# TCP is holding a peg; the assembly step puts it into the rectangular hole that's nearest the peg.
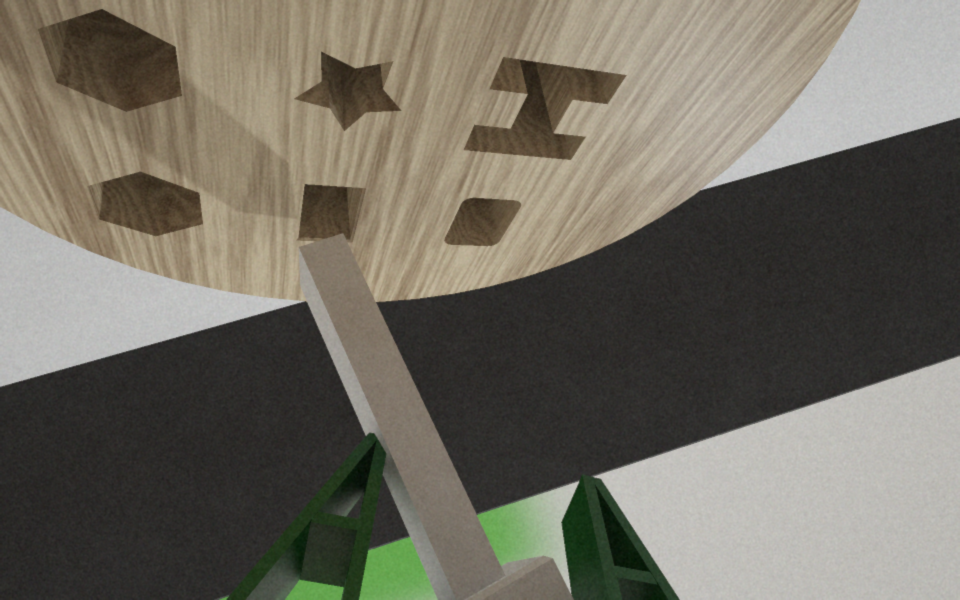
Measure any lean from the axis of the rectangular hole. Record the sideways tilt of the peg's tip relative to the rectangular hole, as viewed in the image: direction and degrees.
Left, 19°
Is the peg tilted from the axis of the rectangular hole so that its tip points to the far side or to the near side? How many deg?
Near side, 3 degrees
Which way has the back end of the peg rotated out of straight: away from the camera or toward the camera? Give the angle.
Away from the camera, 3°
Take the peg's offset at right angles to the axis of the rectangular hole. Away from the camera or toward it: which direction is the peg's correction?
Toward the camera.
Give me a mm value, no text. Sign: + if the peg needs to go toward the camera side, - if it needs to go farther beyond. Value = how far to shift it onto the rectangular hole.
0.8
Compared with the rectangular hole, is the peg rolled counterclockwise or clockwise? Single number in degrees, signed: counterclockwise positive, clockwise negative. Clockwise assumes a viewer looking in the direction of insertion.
+5
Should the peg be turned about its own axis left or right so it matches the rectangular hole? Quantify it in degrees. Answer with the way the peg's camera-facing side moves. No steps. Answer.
Right, 5 degrees
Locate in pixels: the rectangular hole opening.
[329, 215]
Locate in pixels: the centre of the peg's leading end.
[320, 260]
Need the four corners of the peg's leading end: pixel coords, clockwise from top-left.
[298, 246], [343, 233], [340, 273], [300, 286]
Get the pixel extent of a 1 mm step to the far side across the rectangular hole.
2.7
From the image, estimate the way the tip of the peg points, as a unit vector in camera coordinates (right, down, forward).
[-0.45, -0.85, 0.28]
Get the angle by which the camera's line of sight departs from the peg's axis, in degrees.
64 degrees
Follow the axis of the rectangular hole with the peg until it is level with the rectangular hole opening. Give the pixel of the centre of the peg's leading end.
[318, 218]
